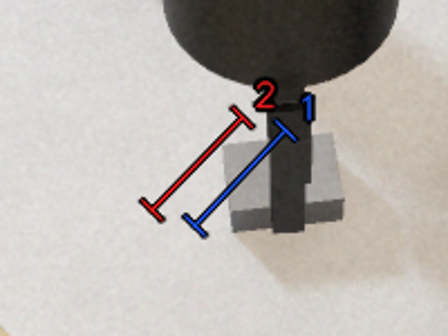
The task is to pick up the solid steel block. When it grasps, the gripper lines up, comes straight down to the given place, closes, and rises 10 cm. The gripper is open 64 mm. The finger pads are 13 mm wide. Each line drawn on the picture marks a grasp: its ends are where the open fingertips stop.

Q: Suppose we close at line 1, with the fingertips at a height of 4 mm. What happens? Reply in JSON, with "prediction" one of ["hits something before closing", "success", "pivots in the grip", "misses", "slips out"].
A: {"prediction": "slips out"}
